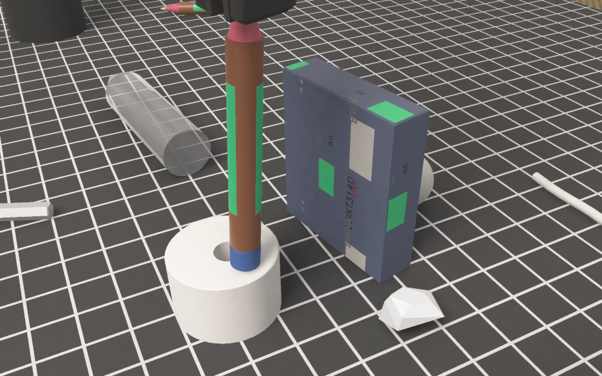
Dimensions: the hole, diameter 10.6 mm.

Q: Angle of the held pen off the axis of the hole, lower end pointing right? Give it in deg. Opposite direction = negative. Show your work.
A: Lower end at (245, 263)
50 mm back along its center line: (244, 131)
If it were straight, that would be at (233, 132)
The difference has a component of 11.0 px right
At about 3.51 px/mm, that's 11.0 / 3.51 = 3.1 mm
Its upper end leans asin(3.1 / 50) = 4° that way, so its lower end points left
=> -4

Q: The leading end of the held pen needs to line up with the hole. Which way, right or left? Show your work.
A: Lower end at (245, 263), hole at (228, 251)
Gap along the axis ≈ 0.4 mm
Pushed straight in, it lands at (245, 264)
Its miss has a component of 15.4 px right
Scale that way ≈ 2.96 px/mm
Offset = 15.4 / 2.96 = 5.2 mm
=> Left

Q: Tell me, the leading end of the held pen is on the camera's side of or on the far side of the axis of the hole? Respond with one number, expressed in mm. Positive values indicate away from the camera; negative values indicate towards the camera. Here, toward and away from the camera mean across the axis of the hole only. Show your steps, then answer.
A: Lower end at (245, 263), hole at (228, 251)
Gap along the axis ≈ 0.4 mm
Pushed straight in, it lands at (245, 264)
Its miss has a component of 15.0 px towards the camera
Scale that way ≈ 1.93 px/mm
Offset = 15.0 / 1.93 = 7.8 mm
=> -7.8

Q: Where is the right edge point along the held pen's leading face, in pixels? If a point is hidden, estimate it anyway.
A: (257, 262)

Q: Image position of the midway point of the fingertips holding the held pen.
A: (246, 10)

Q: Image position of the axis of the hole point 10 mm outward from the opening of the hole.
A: (226, 228)

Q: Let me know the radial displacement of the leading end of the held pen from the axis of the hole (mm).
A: 9.3 mm
